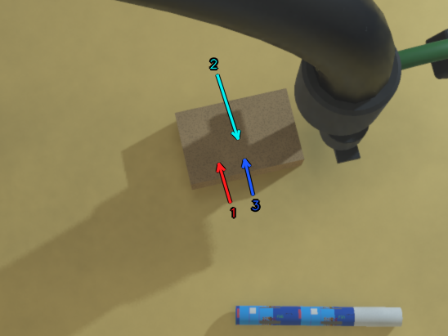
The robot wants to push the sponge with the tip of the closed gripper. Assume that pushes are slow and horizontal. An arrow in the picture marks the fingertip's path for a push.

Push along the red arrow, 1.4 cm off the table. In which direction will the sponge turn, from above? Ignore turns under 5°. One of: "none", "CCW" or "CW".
CW
